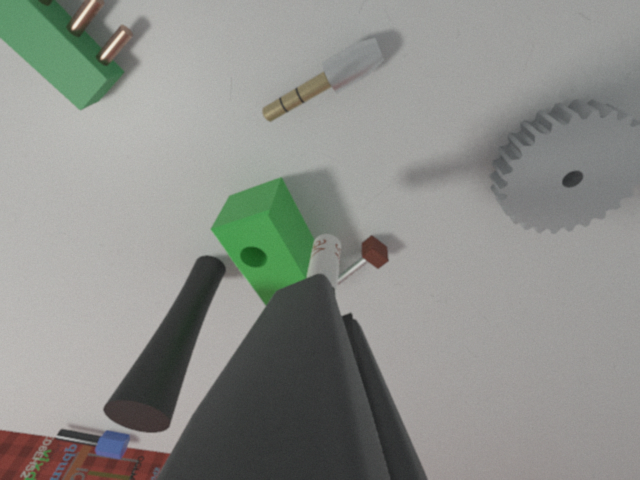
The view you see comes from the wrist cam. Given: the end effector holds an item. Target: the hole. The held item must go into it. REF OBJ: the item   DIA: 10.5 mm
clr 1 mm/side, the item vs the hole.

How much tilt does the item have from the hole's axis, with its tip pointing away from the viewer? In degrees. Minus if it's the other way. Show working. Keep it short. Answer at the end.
If it were straight, the item would be seen about 38° from end-on
It's seen about 35° from end-on
Its back end leans 38 - 35 = 3° toward the viewer, so its tip points away from the viewer
=> 3
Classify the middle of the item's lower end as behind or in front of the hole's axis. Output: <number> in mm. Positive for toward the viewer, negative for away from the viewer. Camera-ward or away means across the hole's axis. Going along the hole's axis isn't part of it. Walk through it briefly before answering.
Tip at [327, 245], hole at [253, 257]
Gap along the axis ≈ 11.7 mm
Pushed straight in, it lands at [328, 227]
Its miss has a component of 46.0 px toward the viewer
Scale that way ≈ 1.82 px/mm
Offset = 46.0 / 1.82 = 25.3 mm
=> 25.3
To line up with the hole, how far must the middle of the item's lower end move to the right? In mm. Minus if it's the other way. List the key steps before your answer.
Tip at [327, 245], hole at [253, 257]
Gap along the axis ≈ 11.7 mm
Pushed straight in, it lands at [328, 227]
Its miss has a component of 66.3 px to the right
Scale that way ≈ 2.34 px/mm
Offset = 66.3 / 2.34 = 28.3 mm
=> -28.3
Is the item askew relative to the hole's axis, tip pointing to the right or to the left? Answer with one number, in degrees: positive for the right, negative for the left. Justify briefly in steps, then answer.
Tip at [327, 245]
10 mm back along its center line: [325, 260]
If it were straight, that would be at [325, 262]
The difference has a component of 1.1 px to the left
At about 2.75 px/mm, that's 1.1 / 2.75 = 0.4 mm
Its back end leans asin(0.4 / 10) = 2° that way, so its tip points to the right
=> 2
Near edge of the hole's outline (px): [255, 246]
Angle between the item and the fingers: 6°
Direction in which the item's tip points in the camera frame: [0.10, -0.55, 0.83]
